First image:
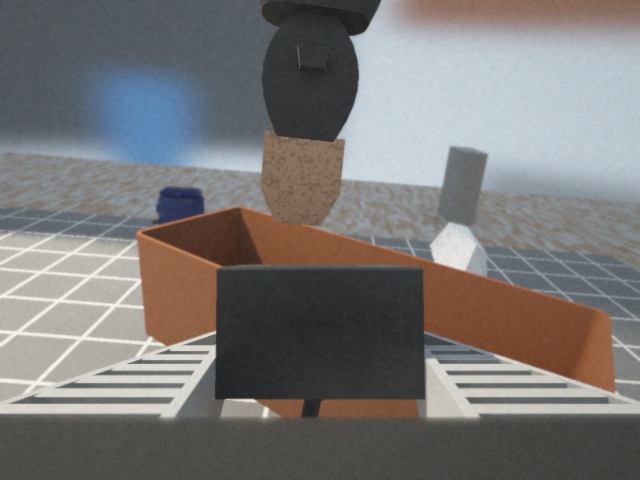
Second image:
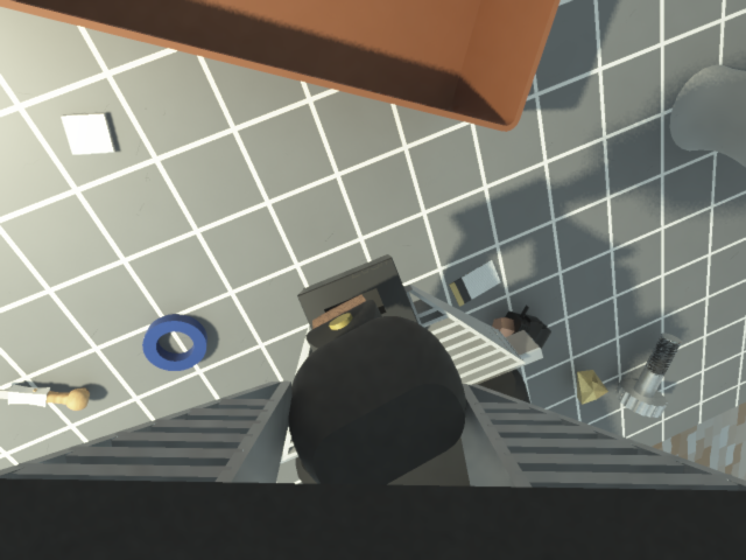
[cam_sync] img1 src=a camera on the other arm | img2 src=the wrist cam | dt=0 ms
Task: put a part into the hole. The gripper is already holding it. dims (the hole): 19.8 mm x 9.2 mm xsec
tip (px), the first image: (297, 224)
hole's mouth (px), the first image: (314, 265)
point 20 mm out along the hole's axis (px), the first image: (314, 174)
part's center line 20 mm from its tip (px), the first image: (305, 134)
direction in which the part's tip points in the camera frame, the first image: [-0.09, 0.99, 0.05]
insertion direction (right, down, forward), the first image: [0.00, 1.00, -0.05]
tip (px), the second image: (340, 311)
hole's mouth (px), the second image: (355, 310)
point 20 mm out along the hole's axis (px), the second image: (354, 321)
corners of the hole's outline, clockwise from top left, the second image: (323, 309), (376, 288), (386, 312), (334, 333)
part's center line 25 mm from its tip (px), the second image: (347, 331)
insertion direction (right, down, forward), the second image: [-0.03, -0.10, 0.99]
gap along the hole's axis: 0.0093 m
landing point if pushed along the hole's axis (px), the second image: (341, 307)
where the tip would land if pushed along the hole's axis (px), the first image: (296, 265)
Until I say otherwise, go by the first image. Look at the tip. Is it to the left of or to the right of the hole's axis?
left
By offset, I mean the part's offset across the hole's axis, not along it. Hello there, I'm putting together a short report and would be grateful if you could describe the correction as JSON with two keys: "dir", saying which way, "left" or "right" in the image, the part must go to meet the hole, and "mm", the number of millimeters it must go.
{"dir": "right", "mm": 3.9}
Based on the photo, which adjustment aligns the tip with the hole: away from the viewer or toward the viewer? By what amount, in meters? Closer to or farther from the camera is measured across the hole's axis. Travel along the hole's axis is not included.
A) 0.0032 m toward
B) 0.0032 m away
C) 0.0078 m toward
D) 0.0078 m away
A
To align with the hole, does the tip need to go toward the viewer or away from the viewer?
toward
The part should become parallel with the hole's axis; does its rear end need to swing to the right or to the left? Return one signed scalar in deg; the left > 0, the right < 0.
+5
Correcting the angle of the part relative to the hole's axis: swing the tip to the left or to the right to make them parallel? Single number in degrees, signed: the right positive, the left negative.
+5
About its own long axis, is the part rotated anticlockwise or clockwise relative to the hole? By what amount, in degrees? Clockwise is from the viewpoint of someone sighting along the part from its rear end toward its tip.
5° anticlockwise
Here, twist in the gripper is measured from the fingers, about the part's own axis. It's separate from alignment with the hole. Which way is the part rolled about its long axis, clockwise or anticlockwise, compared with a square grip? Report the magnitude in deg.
27° anticlockwise
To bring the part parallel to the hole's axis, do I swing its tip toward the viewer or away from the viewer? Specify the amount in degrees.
6° toward
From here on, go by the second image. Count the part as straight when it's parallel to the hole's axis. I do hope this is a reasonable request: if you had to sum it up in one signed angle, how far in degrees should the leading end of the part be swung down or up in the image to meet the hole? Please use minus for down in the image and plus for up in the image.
-3°
